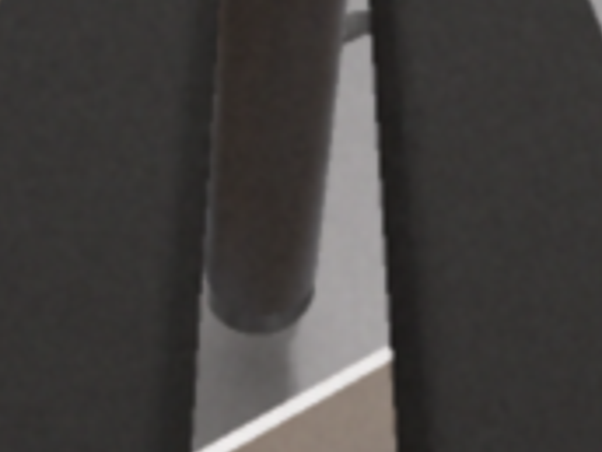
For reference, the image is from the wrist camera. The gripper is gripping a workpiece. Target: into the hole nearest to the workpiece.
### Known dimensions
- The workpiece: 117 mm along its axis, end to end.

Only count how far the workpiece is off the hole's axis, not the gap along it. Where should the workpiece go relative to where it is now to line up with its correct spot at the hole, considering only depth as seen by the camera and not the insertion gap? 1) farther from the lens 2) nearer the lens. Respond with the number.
1
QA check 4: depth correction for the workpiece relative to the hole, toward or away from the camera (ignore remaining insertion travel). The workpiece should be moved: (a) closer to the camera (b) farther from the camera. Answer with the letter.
b
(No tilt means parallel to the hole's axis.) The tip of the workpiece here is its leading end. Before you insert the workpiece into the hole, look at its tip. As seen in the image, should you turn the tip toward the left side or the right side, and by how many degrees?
The right side, 3.9 degrees
